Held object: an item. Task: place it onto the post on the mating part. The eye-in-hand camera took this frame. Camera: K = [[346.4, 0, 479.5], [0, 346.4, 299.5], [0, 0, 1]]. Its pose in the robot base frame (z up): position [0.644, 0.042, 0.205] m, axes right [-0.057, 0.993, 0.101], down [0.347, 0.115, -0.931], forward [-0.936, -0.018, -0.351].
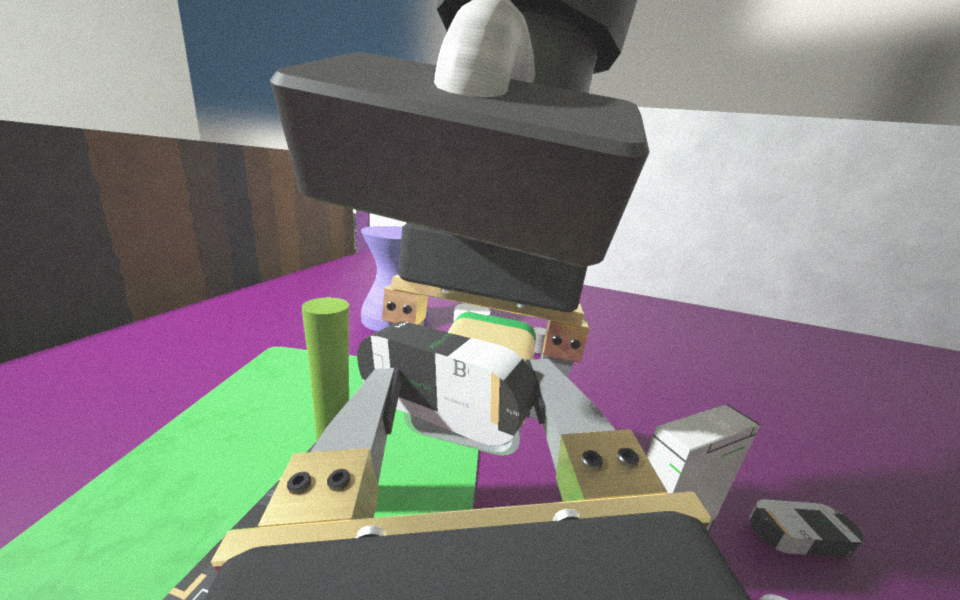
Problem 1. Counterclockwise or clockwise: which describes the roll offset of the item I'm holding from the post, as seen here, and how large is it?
Counterclockwise, 7°.
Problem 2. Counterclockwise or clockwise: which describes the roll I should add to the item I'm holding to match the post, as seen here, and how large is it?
Clockwise, 7°.
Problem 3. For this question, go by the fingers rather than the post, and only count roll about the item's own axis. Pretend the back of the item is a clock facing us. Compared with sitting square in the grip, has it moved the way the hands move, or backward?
It has moved the way the hands move, 2°.
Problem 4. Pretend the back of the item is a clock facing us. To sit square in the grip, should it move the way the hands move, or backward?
It should move backward, 2°.
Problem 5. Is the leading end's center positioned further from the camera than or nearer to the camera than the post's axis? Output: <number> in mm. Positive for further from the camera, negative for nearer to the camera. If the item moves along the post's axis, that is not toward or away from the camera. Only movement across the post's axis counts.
-48.8
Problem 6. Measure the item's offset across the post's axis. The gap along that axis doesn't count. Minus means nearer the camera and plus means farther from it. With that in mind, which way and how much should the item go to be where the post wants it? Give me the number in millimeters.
+48.8 mm
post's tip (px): (460, 428)
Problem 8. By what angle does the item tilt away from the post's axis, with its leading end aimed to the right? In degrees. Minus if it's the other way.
+17
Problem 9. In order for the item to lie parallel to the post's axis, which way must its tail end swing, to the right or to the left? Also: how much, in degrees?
right, 17 deg
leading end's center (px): (452, 367)
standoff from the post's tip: 22.7 mm
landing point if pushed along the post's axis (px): (467, 335)
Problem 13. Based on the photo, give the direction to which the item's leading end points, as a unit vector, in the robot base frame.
[-0.90, 0.43, 0.04]
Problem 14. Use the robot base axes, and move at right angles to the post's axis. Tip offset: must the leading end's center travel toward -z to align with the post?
yes
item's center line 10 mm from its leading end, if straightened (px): (443, 384)
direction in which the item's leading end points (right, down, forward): [0.48, -0.30, 0.82]
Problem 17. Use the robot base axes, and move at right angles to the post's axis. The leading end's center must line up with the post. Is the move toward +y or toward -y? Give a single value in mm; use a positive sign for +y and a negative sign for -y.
+0.7
